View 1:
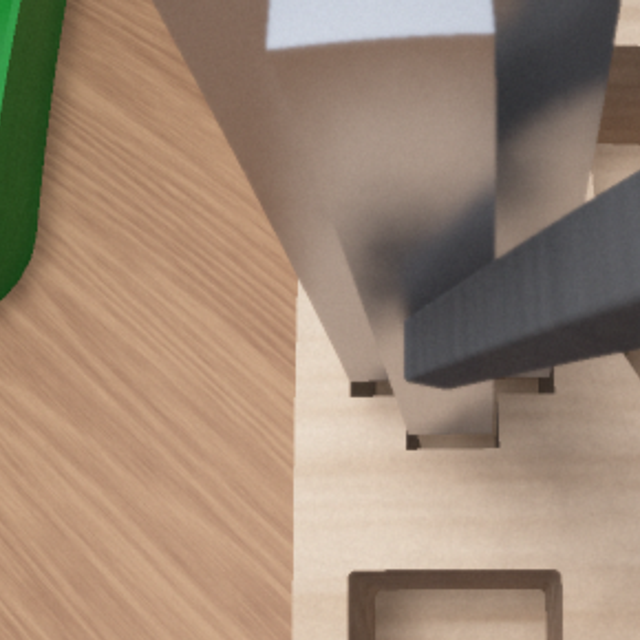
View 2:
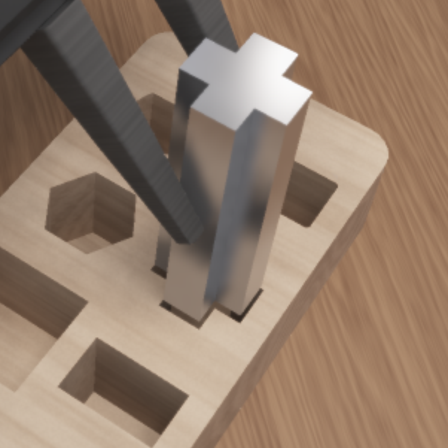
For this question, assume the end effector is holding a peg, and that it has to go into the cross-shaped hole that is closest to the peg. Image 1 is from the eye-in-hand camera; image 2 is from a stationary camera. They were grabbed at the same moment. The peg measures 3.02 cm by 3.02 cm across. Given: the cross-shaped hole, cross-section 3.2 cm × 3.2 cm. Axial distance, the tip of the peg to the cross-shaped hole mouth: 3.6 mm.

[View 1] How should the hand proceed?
It's lined up and straight, so slide it straight in.
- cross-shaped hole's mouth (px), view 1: (450, 351)
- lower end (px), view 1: (448, 340)
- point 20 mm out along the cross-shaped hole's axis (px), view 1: (444, 301)
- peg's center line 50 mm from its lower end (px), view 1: (424, 167)
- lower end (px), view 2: (207, 275)
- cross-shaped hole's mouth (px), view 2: (206, 280)
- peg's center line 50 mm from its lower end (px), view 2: (227, 174)
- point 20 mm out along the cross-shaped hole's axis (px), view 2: (213, 243)
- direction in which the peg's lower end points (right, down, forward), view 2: [-0.04, 0.62, 0.78]
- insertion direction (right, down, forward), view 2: [-0.04, 0.62, 0.79]
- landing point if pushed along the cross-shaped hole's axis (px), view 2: (206, 281)
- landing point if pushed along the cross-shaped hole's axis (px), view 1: (449, 348)
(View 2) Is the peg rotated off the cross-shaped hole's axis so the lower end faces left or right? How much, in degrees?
0°
